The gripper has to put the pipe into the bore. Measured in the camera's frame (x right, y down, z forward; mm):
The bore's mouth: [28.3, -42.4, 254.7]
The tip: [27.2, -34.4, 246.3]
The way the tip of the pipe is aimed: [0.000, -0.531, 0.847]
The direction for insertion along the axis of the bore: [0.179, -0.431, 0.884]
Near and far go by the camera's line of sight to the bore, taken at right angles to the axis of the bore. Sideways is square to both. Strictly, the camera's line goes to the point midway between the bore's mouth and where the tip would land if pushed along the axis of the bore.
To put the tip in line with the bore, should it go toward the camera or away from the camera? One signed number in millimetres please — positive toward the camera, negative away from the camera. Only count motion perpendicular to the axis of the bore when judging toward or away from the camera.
+3.2
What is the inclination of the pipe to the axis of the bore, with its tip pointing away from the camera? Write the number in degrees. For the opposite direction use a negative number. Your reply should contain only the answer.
-3.9
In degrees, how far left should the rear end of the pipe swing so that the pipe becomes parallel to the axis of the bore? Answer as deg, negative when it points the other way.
+11.3
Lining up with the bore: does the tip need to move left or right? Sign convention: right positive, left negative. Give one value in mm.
-1.6
